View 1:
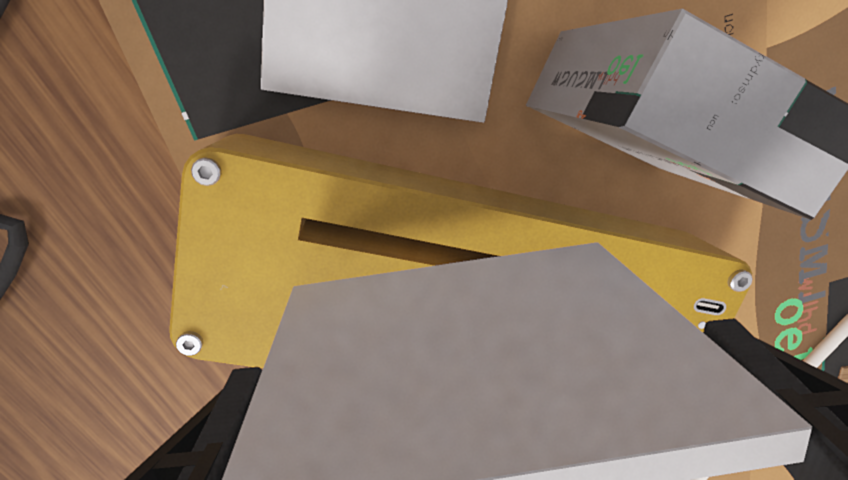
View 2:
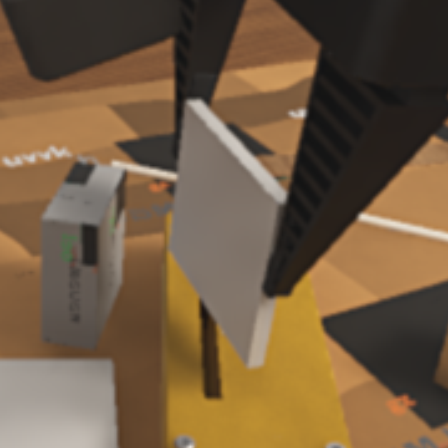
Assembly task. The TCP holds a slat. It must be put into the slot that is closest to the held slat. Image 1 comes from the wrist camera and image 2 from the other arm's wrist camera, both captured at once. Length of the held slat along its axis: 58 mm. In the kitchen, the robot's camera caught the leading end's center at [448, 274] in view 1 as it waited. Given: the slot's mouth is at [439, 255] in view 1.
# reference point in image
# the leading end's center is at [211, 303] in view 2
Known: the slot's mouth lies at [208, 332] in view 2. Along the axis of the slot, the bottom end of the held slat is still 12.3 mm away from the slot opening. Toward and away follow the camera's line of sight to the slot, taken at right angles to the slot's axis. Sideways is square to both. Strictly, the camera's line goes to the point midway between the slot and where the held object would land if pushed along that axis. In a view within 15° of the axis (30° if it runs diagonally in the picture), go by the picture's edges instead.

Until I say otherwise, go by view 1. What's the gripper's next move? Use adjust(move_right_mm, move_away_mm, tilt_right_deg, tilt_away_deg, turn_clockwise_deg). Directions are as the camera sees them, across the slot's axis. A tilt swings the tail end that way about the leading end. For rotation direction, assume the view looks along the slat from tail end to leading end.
adjust(-0.1, 0.2, 2, -1, 21)
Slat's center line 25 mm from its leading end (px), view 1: [466, 334]
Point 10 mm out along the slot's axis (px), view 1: [446, 271]
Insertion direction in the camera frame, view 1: [-0.11, -0.35, 0.93]
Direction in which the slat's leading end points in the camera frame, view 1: [-0.08, -0.37, 0.92]
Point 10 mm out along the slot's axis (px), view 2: [211, 308]
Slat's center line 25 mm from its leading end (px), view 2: [221, 240]
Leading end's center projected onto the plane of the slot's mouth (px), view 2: [208, 332]
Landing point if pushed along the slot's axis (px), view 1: [440, 254]
